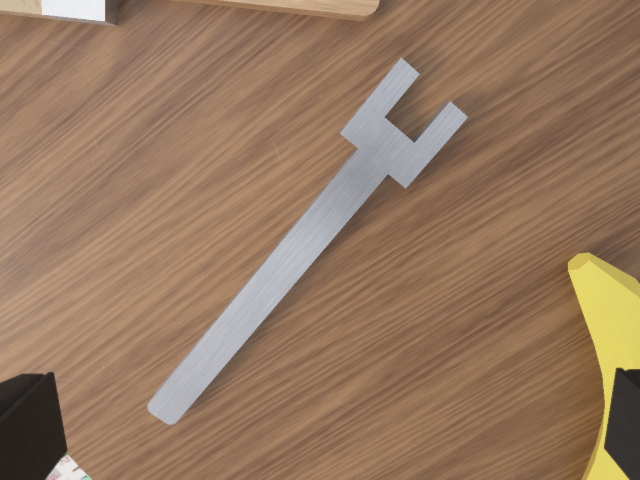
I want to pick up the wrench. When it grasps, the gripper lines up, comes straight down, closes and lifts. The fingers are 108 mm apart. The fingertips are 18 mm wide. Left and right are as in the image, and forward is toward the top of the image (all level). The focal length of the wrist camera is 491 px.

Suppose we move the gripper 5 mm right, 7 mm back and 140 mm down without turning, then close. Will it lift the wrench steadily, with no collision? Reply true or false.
true

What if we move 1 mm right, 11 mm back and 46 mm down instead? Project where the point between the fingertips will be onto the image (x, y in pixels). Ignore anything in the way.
(333, 350)
